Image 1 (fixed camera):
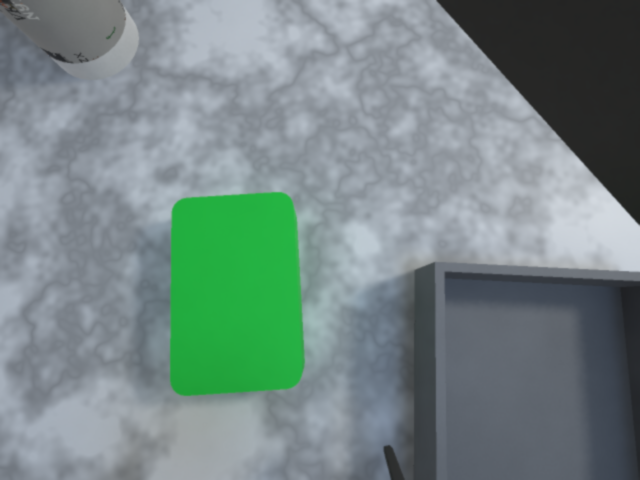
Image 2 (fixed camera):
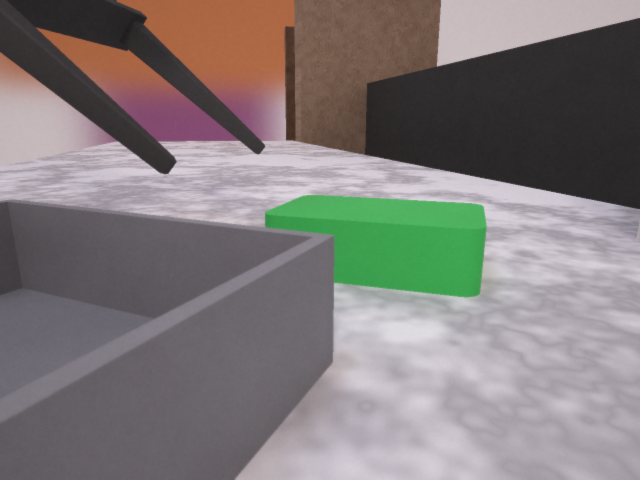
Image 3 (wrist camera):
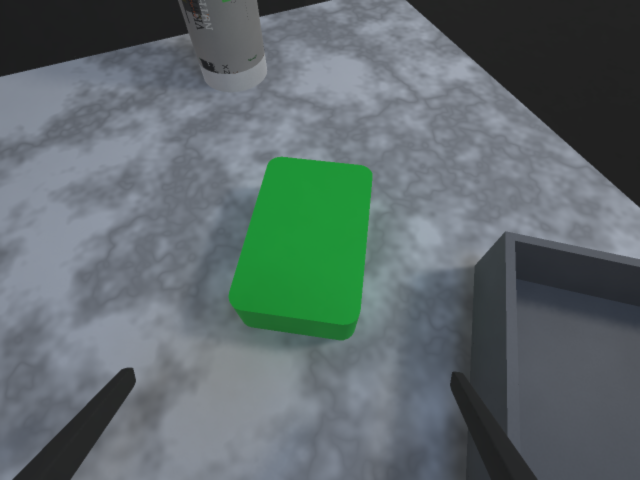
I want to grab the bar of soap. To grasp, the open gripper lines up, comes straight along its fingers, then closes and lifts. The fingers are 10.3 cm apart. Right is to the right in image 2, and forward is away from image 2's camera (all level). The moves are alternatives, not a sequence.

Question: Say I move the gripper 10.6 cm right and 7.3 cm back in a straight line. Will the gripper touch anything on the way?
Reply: No.

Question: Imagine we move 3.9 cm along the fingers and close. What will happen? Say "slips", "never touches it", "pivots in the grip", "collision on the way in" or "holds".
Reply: slips

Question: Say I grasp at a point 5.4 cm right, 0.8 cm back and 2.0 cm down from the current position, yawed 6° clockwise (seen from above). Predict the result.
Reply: It's held firmly, and lifts cleanly.

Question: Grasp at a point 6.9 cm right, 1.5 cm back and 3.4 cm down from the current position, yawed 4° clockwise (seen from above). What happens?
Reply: It's held firmly, and lifts cleanly.

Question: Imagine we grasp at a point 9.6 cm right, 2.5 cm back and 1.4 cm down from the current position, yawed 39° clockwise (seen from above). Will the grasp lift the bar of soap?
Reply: No.

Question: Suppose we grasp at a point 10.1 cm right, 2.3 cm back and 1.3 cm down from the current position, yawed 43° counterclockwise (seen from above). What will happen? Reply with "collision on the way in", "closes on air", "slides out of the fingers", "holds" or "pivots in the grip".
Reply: closes on air

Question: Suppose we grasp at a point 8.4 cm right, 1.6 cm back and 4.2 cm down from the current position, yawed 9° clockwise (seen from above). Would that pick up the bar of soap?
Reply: Yes.

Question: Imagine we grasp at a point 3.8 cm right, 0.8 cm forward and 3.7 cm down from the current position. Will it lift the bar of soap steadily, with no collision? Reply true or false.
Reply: false

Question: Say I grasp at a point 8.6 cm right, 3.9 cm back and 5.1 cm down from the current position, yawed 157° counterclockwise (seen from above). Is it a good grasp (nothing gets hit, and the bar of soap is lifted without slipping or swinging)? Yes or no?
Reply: No

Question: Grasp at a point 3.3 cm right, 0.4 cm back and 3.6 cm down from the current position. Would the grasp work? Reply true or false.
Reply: true

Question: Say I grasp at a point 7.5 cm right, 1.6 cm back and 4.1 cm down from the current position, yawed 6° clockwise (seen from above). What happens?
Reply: It's held firmly, and lifts cleanly.
